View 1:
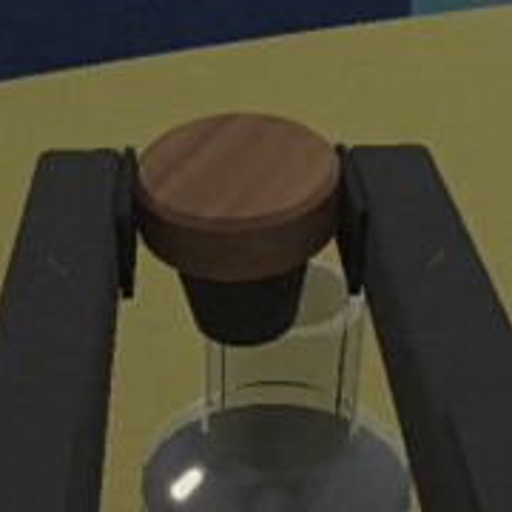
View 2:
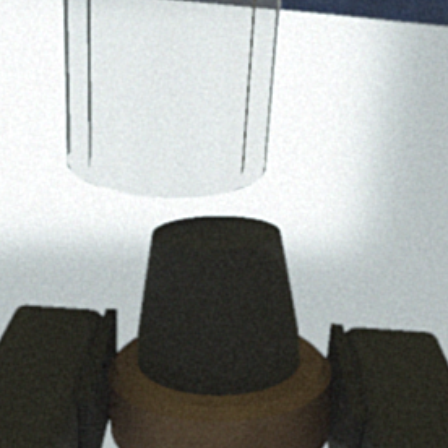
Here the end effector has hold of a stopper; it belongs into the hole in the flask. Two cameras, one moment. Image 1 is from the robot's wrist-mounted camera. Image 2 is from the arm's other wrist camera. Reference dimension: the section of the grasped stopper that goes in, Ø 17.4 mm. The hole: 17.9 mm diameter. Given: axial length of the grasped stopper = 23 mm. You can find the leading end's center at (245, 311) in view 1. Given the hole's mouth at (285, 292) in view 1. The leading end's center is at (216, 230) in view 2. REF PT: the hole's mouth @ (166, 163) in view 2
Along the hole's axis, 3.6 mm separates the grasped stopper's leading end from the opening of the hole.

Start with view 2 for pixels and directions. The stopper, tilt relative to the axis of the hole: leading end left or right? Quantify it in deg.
left, 4°
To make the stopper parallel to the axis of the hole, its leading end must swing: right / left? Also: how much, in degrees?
right, 4°
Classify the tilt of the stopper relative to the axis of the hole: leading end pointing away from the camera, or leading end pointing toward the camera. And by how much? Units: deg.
away, 8°
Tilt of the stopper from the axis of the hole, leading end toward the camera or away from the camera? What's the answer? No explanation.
away
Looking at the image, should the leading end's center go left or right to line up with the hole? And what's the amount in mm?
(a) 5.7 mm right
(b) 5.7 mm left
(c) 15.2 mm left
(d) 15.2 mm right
b
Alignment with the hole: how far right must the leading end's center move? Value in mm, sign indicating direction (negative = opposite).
-5.7
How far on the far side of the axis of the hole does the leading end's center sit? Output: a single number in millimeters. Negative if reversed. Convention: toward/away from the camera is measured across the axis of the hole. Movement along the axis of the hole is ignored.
-10.4
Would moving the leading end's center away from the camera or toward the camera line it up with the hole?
away
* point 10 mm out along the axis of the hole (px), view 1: (287, 229)
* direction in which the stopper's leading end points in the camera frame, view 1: [0.10, 0.80, 0.60]
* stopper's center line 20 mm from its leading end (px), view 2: (218, 404)
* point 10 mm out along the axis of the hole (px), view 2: (164, 242)
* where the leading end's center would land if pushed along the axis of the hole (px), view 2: (218, 198)
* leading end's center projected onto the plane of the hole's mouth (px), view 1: (245, 334)
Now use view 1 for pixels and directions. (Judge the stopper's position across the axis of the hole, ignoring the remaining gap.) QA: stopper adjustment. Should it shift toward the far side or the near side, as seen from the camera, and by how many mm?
Far side, 10.7 mm
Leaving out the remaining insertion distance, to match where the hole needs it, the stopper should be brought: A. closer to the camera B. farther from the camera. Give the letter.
B
